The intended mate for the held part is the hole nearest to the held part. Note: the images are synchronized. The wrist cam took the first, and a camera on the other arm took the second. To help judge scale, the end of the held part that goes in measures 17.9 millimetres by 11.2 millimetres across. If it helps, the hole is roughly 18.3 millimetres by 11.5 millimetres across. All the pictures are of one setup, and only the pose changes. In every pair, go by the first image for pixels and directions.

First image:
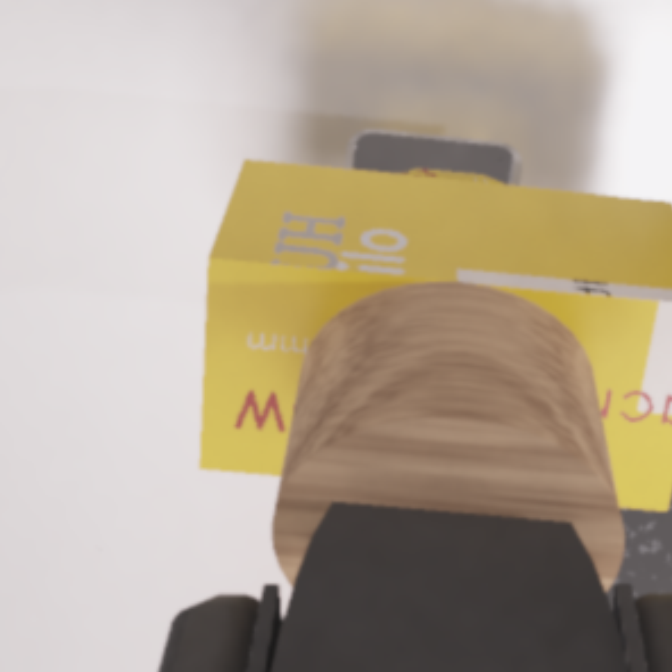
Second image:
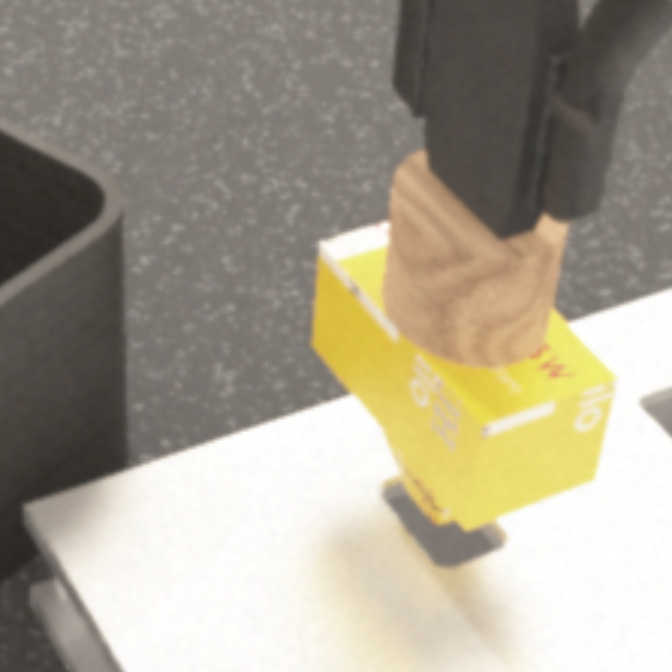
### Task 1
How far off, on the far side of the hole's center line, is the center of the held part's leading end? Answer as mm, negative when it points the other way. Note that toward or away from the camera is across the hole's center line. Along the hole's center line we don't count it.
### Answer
0.2

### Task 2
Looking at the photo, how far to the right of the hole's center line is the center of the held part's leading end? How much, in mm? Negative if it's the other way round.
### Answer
1.9

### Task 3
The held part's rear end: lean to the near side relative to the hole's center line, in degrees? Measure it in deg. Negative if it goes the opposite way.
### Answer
0
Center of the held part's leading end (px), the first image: (447, 193)
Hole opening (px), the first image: (430, 188)
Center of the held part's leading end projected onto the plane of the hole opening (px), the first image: (447, 190)

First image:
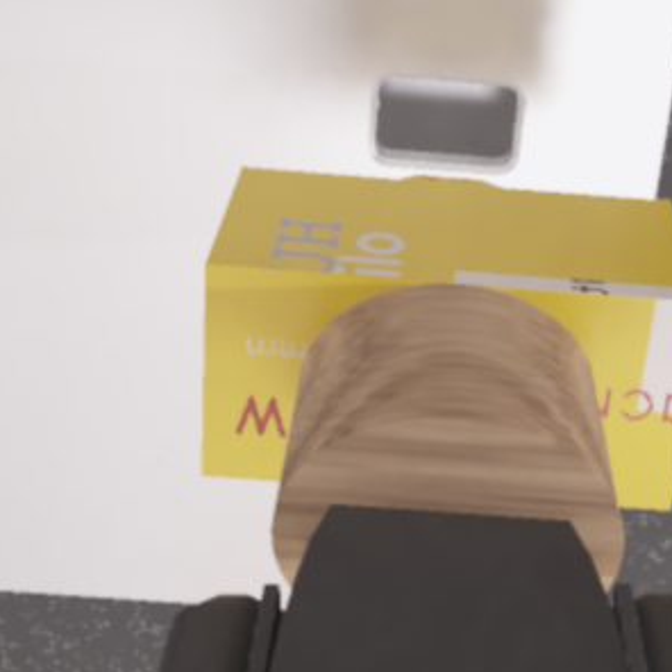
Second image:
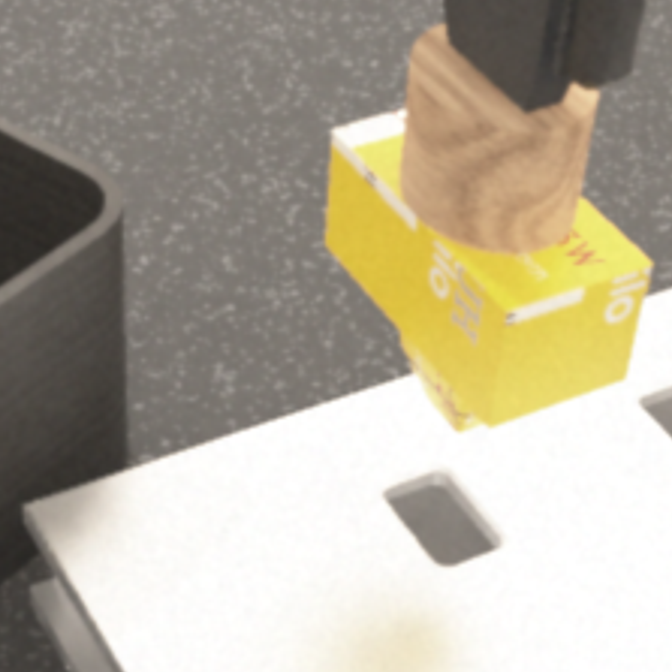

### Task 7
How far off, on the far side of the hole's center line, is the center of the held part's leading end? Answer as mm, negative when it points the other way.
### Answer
0.0

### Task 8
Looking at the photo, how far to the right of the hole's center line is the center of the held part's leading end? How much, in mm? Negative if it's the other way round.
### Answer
0.1

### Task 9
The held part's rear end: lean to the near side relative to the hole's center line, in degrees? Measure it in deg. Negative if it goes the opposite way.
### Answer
1
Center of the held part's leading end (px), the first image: (447, 198)
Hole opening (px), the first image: (446, 125)
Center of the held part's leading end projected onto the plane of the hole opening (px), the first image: (447, 125)

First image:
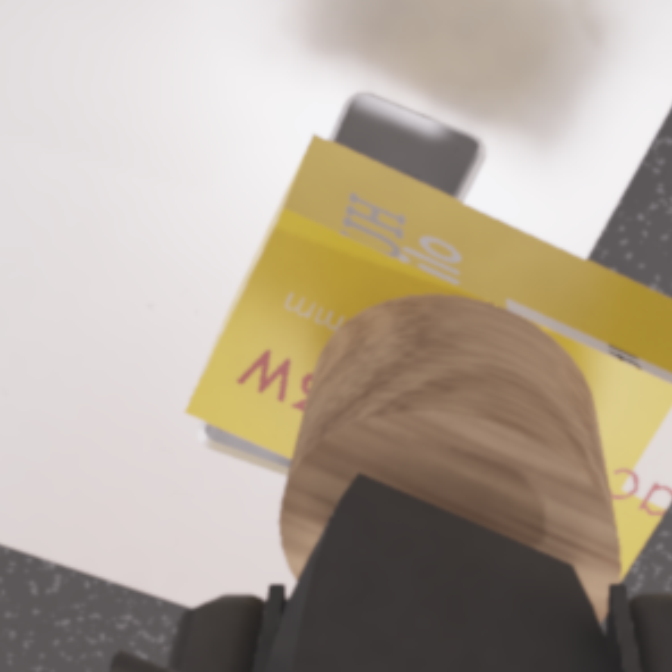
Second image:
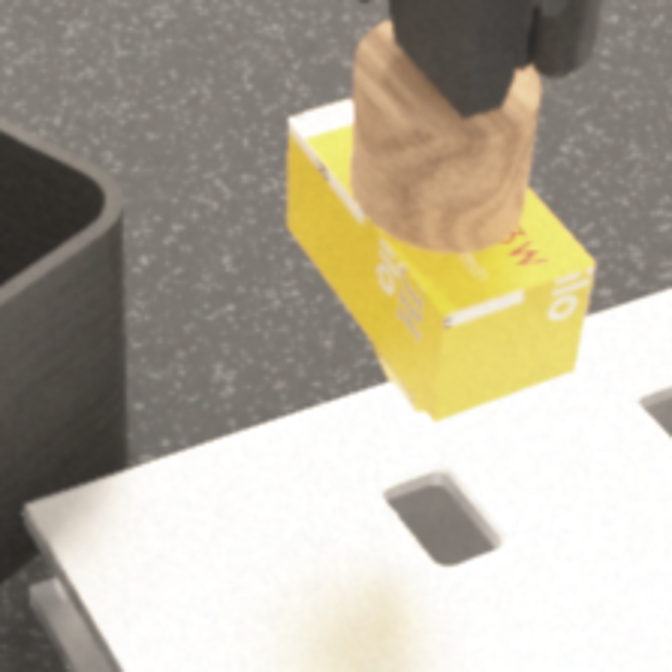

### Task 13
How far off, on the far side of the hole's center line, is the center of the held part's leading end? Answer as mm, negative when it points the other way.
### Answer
0.5

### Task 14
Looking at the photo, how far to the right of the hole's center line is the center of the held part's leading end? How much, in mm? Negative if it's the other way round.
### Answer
7.2

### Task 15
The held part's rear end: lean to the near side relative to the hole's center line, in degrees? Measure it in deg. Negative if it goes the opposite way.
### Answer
5
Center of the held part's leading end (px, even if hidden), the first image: (460, 236)
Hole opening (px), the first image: (403, 156)
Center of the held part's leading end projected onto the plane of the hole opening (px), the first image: (458, 161)
